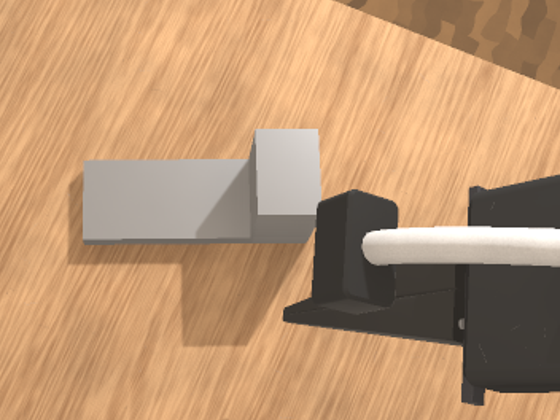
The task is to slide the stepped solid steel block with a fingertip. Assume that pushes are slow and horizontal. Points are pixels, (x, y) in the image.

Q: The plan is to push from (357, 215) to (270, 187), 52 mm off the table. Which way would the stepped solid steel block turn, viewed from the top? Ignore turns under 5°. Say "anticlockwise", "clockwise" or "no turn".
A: no turn
